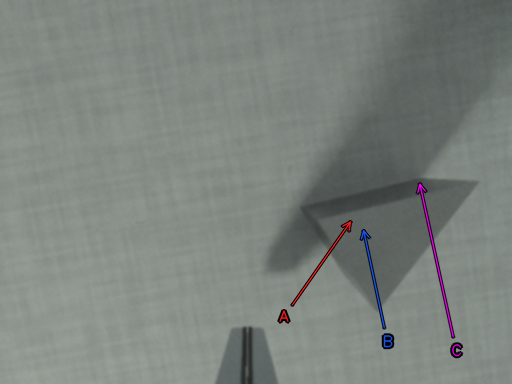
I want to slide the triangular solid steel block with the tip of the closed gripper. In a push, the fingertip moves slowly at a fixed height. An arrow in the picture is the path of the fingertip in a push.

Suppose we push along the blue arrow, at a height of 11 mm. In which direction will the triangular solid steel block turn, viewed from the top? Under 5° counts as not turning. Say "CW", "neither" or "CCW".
CW
